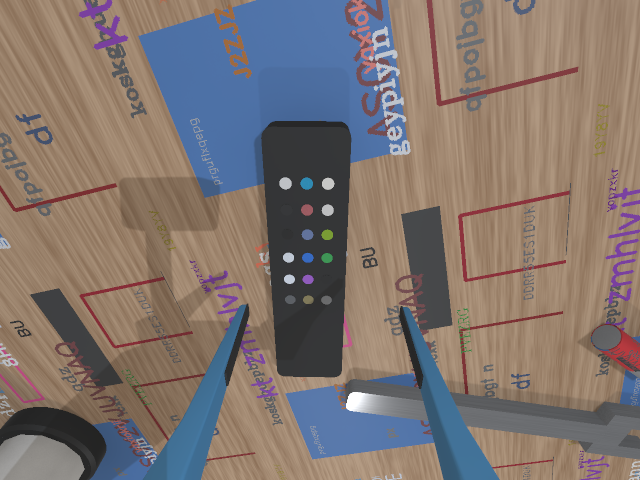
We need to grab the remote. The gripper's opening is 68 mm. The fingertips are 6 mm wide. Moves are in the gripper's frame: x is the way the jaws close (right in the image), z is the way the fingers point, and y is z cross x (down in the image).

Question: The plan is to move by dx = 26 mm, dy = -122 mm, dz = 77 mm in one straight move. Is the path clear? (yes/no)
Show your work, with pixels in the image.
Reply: Path of the gripper's tip: (324, 310) to (379, 12)
Height above the table: 84 mm to 7 mm
Nothing is in the way.
Answer: yes
